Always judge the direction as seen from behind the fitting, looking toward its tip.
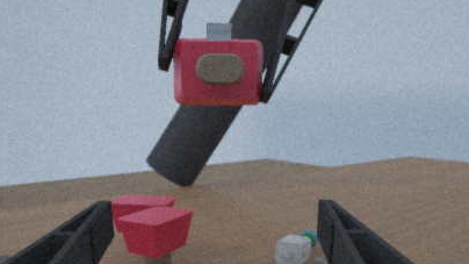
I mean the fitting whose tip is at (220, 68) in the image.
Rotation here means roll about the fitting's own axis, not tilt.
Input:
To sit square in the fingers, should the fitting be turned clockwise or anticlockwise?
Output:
anticlockwise
